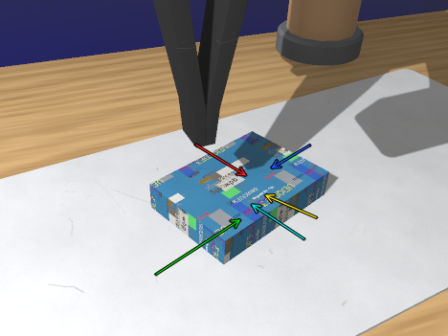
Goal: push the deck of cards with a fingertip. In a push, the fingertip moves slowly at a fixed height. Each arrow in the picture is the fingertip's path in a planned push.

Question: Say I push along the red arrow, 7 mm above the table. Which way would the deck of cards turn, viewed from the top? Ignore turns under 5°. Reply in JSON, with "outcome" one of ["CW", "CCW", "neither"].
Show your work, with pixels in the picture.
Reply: The push goes from (195, 144) to (245, 174).
In the picture, it goes mostly right.
The center of mass is at (239, 189).
The push's line passes above the center of mass.
Pushing right, above the center of mass, turns it clockwise.
Answer: {"outcome": "CW"}
